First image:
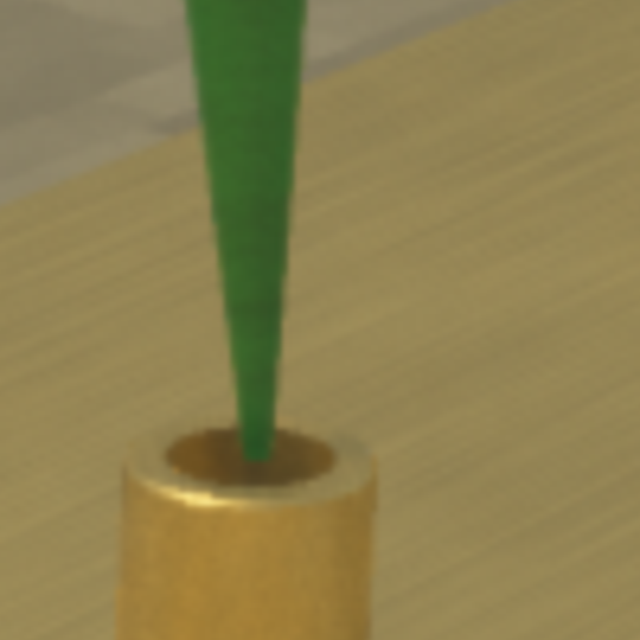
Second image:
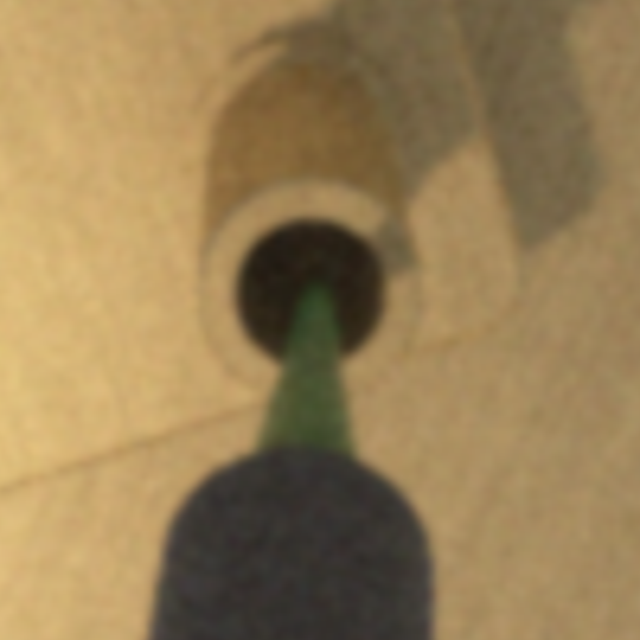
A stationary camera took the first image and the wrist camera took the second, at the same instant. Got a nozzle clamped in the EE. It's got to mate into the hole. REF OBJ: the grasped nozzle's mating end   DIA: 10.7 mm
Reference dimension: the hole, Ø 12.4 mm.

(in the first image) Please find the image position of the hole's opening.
(250, 456)
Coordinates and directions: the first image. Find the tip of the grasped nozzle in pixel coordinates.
(257, 455)
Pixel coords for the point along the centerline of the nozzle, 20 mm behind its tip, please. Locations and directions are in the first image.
(251, 199)
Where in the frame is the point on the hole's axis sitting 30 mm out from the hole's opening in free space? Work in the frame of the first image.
(269, 55)
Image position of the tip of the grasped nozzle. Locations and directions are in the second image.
(317, 298)
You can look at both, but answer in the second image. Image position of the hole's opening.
(310, 294)
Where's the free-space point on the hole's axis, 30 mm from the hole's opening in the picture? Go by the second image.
(317, 408)
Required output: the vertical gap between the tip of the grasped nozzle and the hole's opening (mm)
0
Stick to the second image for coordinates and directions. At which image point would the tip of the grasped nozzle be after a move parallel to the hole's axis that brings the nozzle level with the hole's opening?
(317, 298)
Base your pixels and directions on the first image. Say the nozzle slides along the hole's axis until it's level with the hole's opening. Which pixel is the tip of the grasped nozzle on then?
(257, 458)
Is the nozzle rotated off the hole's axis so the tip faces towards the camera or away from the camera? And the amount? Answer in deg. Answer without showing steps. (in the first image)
6 degrees away
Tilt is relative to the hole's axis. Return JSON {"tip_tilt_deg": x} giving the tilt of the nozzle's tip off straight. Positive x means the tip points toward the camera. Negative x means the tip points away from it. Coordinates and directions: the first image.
{"tip_tilt_deg": -6}
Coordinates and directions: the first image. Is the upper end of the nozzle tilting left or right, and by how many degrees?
Left, 4 degrees
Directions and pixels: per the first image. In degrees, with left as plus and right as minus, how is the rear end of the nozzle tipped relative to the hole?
+4°
